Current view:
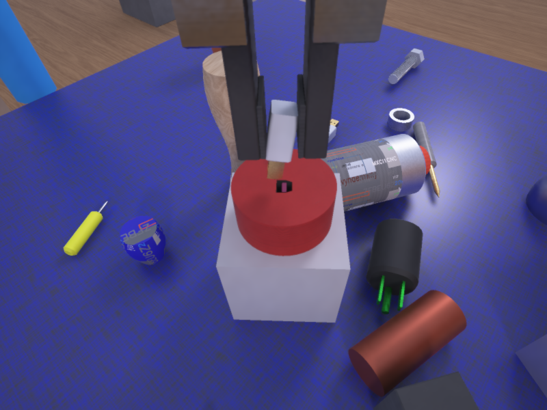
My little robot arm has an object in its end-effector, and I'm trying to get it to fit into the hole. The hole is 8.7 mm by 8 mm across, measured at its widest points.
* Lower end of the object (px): [274, 174]
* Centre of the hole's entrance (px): [284, 186]
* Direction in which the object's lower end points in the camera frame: [-0.12, 0.76, 0.64]
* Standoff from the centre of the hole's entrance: 8.8 mm
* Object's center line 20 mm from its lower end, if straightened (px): [273, 142]
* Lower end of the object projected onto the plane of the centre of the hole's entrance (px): [275, 187]

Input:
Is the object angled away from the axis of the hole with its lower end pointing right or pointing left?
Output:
Left

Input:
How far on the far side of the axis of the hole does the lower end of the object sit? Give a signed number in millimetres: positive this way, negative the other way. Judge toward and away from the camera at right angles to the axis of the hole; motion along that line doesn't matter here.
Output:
-0.3

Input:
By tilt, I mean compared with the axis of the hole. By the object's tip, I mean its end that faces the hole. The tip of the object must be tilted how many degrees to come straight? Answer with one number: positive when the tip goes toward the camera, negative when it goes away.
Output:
-10°
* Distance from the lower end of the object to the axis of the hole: 4.6 mm
